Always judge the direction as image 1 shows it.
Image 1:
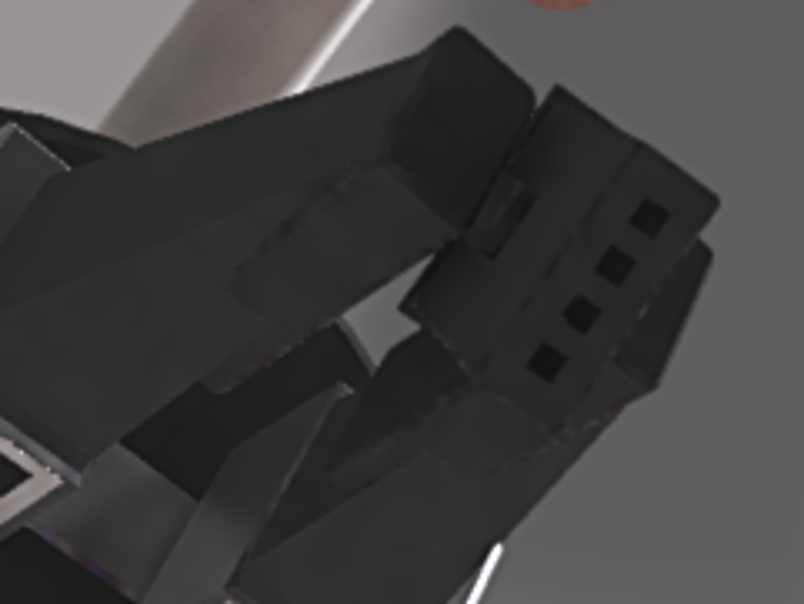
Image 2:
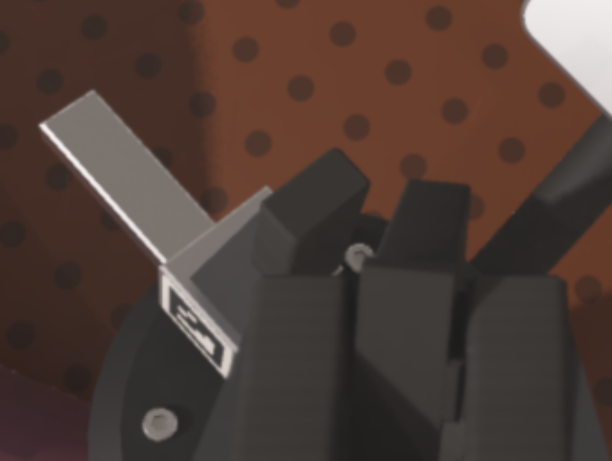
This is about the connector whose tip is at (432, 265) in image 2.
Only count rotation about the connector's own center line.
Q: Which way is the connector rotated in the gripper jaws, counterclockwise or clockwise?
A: Counterclockwise
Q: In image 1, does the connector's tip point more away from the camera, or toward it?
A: Toward
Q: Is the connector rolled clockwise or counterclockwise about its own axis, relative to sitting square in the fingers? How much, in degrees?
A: 5° counterclockwise
